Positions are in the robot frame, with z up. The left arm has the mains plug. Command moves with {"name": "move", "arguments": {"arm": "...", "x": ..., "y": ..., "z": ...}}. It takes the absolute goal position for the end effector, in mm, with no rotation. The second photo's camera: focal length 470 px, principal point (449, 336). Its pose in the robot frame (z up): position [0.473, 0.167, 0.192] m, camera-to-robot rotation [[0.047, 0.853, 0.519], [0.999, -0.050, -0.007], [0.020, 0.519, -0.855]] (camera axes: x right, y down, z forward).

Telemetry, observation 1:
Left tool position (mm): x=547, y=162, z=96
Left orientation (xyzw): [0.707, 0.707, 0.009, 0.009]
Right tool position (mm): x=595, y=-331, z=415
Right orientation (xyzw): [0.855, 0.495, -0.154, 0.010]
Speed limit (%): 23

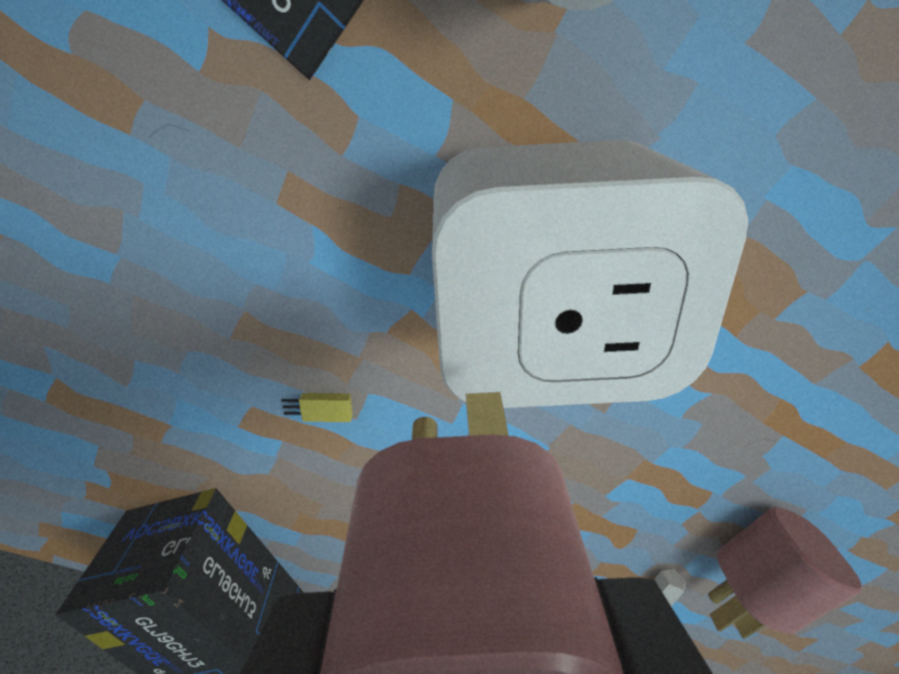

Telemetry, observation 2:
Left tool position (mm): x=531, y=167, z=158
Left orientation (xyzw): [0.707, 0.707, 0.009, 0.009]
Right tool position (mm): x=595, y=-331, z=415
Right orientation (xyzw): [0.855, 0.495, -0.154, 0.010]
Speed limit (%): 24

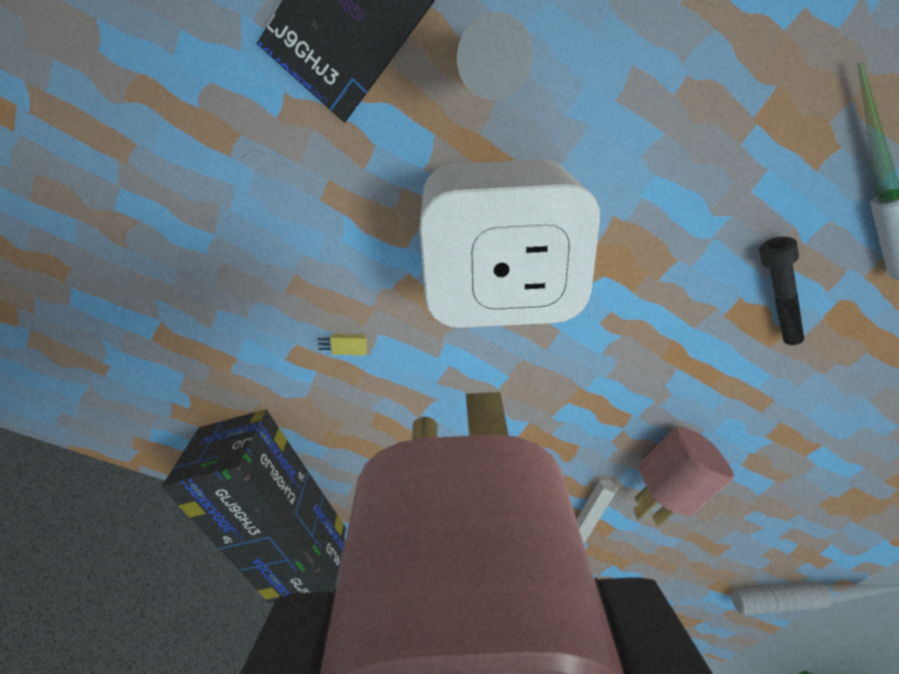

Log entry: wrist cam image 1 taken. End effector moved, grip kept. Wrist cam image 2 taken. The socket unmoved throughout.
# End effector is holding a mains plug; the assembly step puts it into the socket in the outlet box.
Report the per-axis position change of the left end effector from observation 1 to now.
x=-16, y=5, z=62
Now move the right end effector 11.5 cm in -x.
{"name": "move", "arguments": {"arm": "right", "x": 480, "y": -331, "z": 415}}
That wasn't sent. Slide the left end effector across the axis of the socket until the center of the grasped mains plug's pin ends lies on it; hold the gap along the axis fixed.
{"name": "move", "arguments": {"arm": "left", "x": 532, "y": 190, "z": 158}}
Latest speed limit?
24%
